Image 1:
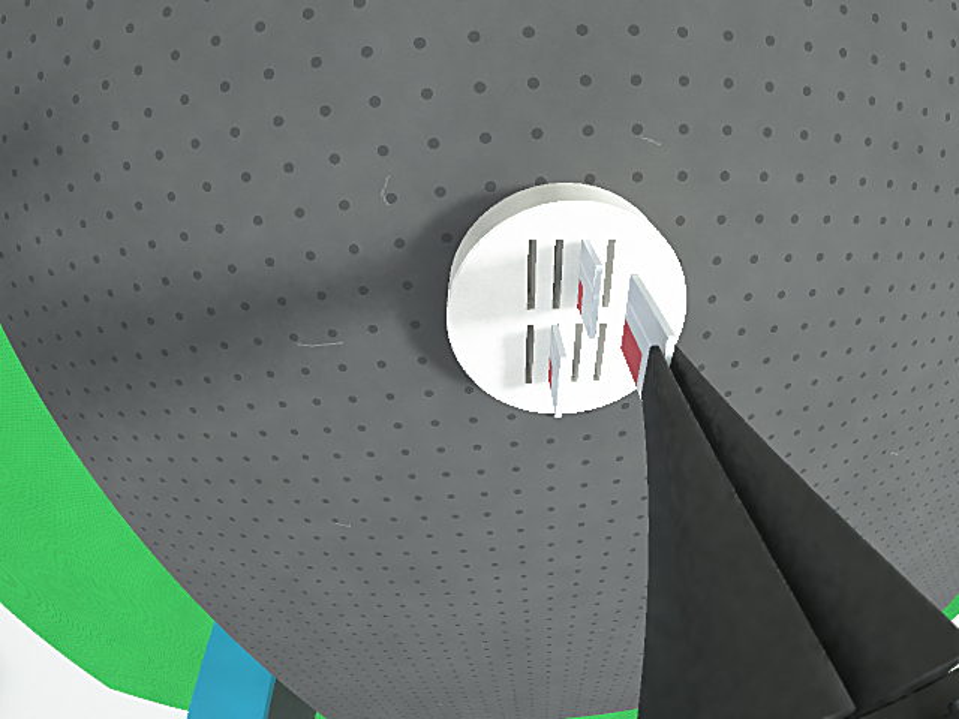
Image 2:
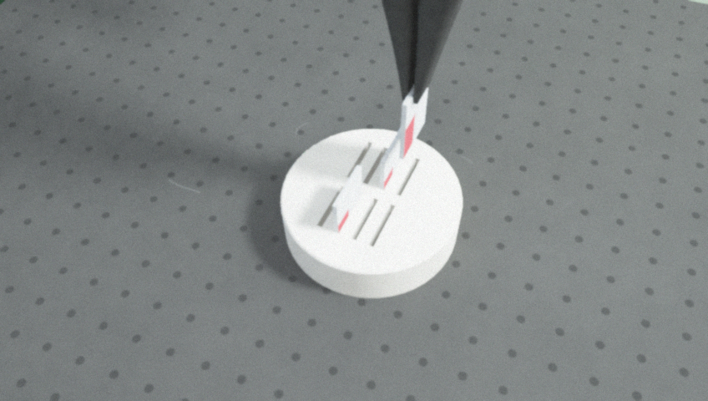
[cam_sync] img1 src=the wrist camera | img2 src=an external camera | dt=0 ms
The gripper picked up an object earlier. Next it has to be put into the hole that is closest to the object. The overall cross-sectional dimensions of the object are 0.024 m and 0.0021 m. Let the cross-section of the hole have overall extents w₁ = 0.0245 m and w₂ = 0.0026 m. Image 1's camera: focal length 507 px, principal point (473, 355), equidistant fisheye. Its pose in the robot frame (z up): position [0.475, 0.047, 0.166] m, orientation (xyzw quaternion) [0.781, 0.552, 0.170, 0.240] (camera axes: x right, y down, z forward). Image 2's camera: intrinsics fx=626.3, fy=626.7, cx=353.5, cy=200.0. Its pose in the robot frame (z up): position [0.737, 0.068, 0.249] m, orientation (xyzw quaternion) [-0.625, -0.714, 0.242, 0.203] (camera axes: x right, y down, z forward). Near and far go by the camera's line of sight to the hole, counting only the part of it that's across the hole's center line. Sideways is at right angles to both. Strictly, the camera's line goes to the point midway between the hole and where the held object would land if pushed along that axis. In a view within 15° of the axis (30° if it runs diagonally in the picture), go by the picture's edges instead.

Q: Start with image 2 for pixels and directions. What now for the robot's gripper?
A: It's lined up and straight, so guide it straight in.
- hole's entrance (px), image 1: (608, 274)
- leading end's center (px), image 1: (628, 312)
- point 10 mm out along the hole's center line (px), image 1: (616, 288)
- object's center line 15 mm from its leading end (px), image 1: (643, 341)
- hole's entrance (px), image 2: (408, 176)
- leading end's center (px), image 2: (411, 140)
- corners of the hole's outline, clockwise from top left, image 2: (415, 157), (420, 159), (400, 196), (395, 194)
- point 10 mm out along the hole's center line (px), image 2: (409, 162)
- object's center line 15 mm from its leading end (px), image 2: (413, 115)
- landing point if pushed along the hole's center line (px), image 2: (408, 176)
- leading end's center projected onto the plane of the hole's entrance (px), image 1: (608, 274)
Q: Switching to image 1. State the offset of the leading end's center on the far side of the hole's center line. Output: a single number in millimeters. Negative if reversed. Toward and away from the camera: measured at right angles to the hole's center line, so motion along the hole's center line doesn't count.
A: -0.1
